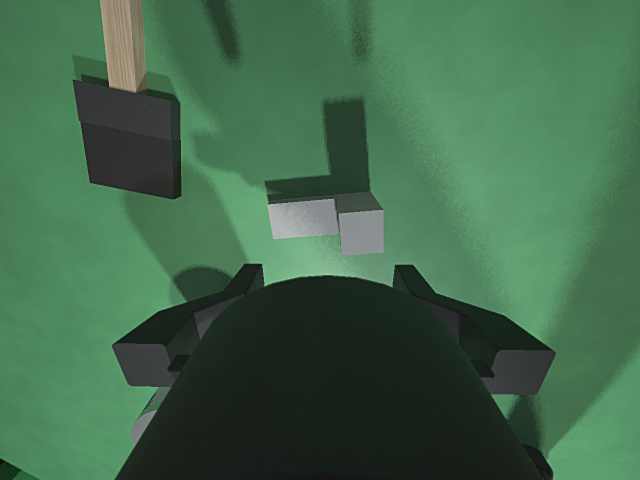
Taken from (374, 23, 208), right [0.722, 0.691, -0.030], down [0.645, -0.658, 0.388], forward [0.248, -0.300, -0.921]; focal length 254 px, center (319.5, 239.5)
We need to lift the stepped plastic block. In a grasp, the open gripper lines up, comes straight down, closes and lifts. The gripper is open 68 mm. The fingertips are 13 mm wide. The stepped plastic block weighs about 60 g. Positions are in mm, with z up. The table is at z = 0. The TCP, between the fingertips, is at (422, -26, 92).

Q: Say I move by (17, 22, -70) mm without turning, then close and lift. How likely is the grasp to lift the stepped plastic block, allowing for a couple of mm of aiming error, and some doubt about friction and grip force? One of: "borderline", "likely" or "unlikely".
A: likely

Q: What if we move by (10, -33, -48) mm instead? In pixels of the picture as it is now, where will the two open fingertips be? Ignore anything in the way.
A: (261, 276) and (352, 277)

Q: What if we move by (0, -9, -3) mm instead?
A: (253, 282) and (378, 283)

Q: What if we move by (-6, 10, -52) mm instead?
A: (283, 221) and (381, 221)

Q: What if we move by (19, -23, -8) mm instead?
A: (267, 309) and (380, 310)
